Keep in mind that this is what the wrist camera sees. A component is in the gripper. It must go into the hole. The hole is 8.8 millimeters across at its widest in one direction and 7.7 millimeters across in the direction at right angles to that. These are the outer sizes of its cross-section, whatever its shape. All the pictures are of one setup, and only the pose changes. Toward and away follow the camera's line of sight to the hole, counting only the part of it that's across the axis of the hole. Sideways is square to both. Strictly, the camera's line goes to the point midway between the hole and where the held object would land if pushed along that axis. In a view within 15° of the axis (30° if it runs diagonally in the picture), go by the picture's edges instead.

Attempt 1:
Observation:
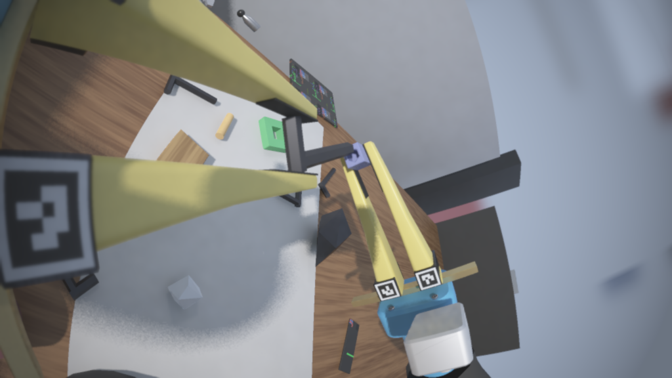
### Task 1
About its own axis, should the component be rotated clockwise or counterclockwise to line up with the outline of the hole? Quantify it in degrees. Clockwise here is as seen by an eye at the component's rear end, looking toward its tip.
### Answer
20.7 degrees counterclockwise
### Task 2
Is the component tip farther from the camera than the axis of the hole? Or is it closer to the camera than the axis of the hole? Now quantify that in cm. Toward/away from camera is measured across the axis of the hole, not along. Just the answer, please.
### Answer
0.3 cm farther
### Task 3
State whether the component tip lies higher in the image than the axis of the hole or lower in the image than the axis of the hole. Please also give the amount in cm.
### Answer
0.3 cm higher
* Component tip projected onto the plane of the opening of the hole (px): (350, 149)
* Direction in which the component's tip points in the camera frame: [0.44, -0.24, 0.86]

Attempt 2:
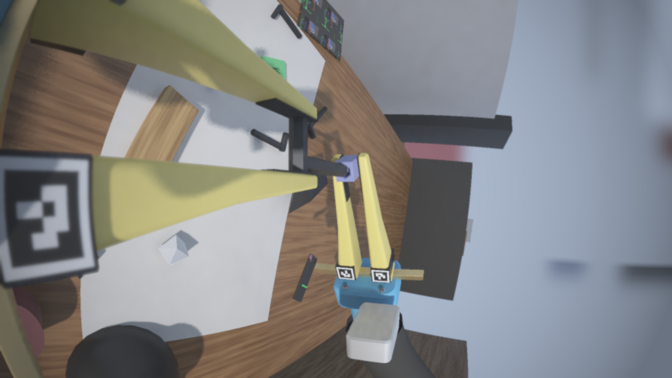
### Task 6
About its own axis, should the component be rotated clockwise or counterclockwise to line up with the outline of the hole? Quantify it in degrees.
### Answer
0.0 degrees
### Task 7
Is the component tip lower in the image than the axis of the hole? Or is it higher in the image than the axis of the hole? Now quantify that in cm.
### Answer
0.2 cm higher
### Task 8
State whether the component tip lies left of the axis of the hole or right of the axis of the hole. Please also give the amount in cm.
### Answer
0.0 cm
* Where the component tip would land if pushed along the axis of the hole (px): (343, 169)
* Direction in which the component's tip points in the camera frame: [0.36, -0.01, 0.93]
